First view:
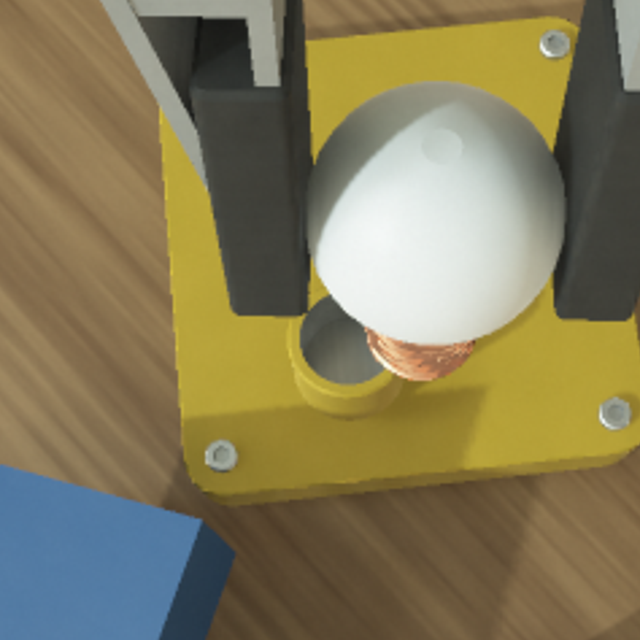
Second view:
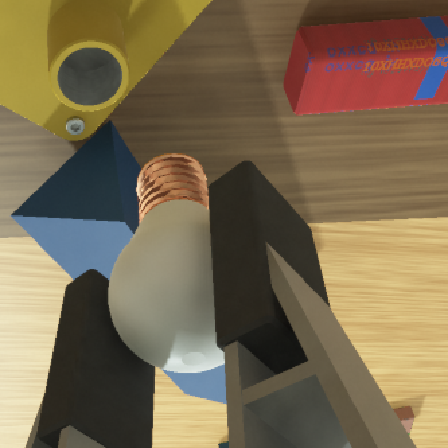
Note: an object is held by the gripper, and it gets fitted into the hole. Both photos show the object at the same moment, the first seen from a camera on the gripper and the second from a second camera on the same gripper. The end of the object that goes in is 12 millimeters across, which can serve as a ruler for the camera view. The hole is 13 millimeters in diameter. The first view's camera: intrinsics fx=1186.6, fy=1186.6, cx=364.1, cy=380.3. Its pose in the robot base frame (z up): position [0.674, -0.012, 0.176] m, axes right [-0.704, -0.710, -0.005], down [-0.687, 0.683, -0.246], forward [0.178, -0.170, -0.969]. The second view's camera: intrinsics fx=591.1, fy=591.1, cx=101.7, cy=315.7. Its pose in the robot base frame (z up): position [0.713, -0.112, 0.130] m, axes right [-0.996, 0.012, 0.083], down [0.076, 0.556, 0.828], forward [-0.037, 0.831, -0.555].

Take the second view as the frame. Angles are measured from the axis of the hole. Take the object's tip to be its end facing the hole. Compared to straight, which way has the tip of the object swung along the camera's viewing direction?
Away from the camera
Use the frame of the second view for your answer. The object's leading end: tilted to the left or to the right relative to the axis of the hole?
Right
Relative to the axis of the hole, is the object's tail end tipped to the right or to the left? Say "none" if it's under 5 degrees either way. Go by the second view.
none
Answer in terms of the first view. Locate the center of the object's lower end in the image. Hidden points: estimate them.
(421, 330)
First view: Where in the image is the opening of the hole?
(348, 337)
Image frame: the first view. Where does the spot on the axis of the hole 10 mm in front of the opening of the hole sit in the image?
(346, 314)
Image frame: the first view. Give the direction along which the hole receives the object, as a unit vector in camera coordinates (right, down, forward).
[0.00, 0.25, 0.97]
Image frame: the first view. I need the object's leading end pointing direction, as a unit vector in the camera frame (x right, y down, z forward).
[0.00, 0.35, 0.94]
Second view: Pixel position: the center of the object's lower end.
(170, 179)
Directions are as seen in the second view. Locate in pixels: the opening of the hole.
(90, 77)
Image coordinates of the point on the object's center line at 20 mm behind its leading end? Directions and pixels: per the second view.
(181, 265)
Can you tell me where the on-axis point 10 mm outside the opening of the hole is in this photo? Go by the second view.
(93, 109)
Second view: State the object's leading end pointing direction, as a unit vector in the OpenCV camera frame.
[-0.01, -0.79, 0.62]
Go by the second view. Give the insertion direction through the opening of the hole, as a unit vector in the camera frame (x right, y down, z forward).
[-0.08, -0.83, 0.55]
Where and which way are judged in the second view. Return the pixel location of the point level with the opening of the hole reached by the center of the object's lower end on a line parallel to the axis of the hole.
(148, 73)
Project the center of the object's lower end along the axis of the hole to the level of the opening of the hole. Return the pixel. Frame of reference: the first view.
(411, 397)
